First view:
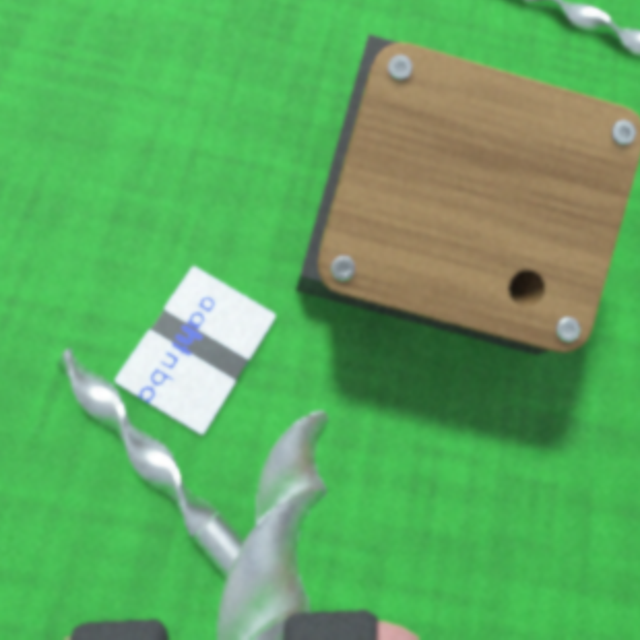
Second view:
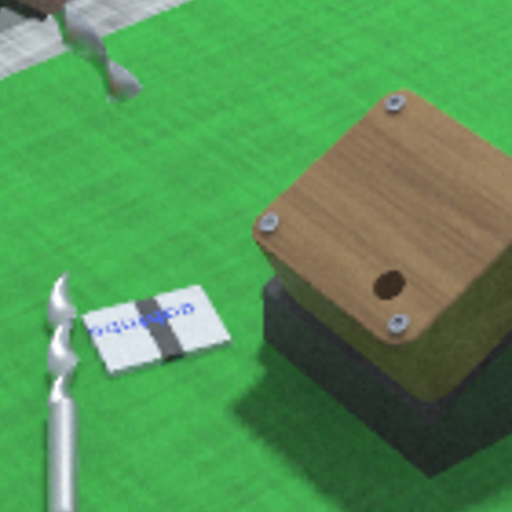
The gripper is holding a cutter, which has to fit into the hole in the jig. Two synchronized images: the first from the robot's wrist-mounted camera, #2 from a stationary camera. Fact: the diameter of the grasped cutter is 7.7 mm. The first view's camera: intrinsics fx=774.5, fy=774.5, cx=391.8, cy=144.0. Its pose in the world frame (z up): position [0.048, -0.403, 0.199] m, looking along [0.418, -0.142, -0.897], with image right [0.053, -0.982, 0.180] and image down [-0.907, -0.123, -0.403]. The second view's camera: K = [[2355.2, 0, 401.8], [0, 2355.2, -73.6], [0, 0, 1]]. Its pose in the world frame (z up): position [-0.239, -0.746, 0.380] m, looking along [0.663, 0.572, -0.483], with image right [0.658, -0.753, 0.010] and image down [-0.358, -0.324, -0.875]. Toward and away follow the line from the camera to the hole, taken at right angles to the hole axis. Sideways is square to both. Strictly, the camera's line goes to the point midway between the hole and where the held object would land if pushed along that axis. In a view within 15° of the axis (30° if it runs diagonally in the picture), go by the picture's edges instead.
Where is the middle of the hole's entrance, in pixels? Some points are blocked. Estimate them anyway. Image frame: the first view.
[526, 288]

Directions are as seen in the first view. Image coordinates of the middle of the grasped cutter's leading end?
[305, 434]

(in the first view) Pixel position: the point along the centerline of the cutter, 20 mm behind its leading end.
[285, 520]

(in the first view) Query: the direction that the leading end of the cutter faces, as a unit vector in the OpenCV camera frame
[-0.01, -0.07, 1.00]

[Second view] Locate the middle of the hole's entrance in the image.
[388, 285]

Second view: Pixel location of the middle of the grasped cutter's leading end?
[126, 95]

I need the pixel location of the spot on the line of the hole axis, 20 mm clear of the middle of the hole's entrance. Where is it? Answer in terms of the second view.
[359, 235]

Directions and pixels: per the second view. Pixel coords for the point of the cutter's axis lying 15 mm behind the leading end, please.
[94, 55]

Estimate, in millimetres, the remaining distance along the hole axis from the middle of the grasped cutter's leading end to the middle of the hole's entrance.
62.4 mm

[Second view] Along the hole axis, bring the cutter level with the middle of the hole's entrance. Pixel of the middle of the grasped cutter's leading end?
[231, 253]

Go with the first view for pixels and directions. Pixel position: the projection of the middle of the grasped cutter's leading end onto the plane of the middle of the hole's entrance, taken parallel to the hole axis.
[318, 318]

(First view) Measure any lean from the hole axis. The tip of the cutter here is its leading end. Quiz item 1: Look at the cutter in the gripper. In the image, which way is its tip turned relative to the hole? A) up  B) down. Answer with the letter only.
A

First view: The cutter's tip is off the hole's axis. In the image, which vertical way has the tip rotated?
Up

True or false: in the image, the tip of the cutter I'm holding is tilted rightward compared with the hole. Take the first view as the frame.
True

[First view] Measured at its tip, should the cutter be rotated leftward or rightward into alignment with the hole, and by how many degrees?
Leftward, 3°

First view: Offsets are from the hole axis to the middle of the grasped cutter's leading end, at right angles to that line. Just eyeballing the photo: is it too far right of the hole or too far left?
It's too far left.

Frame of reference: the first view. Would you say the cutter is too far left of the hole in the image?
Yes

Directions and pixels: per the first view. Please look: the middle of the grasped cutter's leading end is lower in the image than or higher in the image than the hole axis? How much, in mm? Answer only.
5.6 mm lower

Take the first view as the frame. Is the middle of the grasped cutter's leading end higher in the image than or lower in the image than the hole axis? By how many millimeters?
5.6 mm lower

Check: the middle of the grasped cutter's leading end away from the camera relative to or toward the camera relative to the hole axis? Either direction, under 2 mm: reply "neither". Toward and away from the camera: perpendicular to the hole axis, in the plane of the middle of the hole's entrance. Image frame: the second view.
away

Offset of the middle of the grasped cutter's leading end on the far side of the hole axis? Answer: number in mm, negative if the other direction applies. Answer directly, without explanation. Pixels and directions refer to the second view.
34.9

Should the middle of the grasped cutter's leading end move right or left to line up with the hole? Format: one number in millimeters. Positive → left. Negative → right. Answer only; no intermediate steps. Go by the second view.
-27.4

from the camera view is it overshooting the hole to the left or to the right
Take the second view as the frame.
to the left
